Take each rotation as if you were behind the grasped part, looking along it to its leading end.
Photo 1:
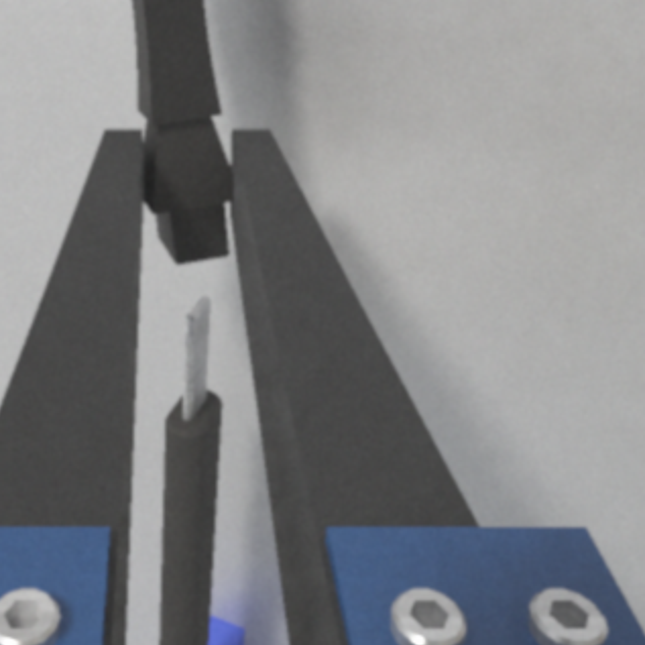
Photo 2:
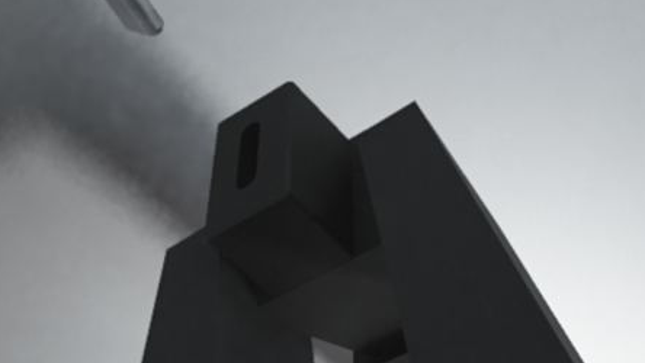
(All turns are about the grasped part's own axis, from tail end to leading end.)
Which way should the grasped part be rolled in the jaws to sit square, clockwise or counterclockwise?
Clockwise
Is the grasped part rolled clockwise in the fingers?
No
